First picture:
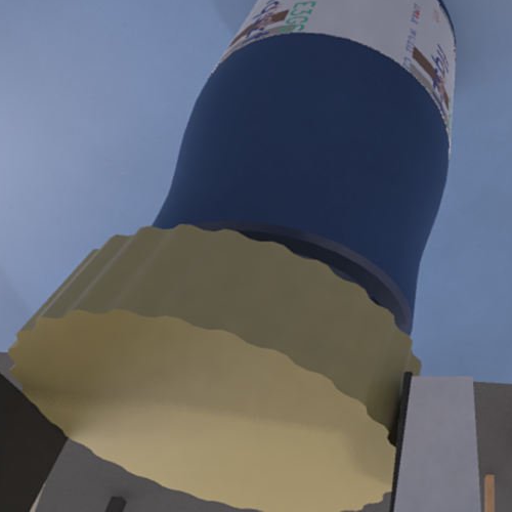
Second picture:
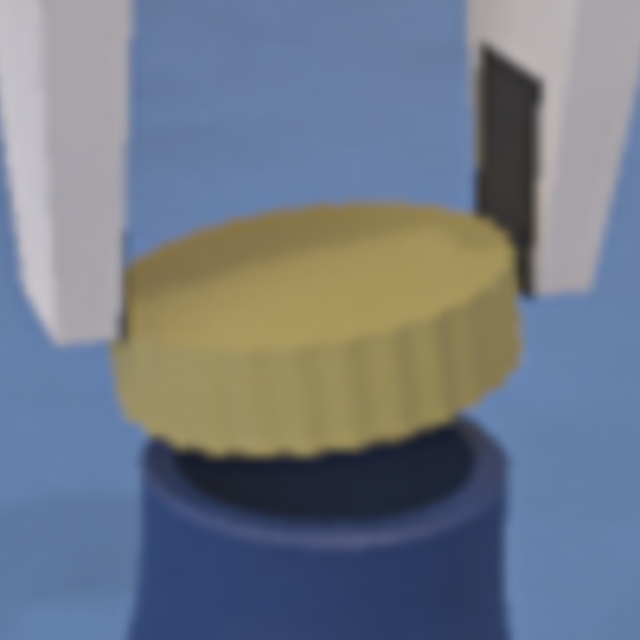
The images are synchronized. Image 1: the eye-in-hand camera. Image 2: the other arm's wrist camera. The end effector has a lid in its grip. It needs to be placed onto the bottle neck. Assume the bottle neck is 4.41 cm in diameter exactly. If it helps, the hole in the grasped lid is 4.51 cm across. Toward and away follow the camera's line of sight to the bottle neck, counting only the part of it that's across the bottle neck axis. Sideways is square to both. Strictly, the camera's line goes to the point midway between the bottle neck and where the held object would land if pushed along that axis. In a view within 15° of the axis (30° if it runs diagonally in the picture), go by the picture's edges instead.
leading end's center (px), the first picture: (254, 350)
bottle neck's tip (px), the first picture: (273, 321)
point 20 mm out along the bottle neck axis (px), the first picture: (234, 446)
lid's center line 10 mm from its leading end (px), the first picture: (221, 416)
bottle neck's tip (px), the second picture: (325, 453)
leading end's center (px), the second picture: (320, 367)
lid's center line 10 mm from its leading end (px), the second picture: (309, 288)
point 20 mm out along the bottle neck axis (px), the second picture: (328, 295)
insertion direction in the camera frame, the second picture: [0.04, 0.91, 0.42]
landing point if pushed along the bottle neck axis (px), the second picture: (318, 434)
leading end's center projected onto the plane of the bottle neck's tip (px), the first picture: (270, 300)
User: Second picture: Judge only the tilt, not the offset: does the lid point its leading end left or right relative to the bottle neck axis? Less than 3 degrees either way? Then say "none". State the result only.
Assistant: right
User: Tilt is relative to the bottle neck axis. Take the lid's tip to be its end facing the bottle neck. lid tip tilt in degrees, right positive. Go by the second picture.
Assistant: 8.2
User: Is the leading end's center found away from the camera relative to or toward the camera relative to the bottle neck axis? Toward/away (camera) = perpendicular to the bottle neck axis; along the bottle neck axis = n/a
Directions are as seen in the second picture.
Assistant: away
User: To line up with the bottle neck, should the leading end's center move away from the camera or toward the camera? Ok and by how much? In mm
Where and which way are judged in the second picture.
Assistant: toward, 5.5 mm
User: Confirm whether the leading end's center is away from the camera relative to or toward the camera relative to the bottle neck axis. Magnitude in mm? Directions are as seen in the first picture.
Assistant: toward, 5.4 mm
